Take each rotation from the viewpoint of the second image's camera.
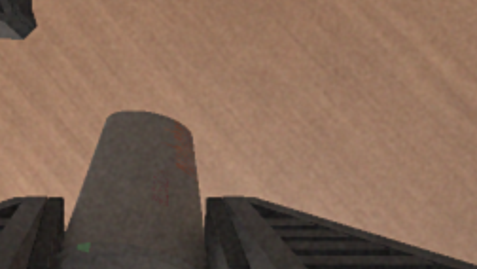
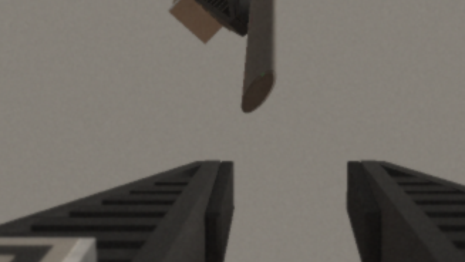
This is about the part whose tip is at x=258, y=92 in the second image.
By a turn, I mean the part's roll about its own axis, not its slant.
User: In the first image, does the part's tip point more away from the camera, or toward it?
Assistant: Away

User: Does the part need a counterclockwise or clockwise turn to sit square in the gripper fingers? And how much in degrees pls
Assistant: 11° clockwise
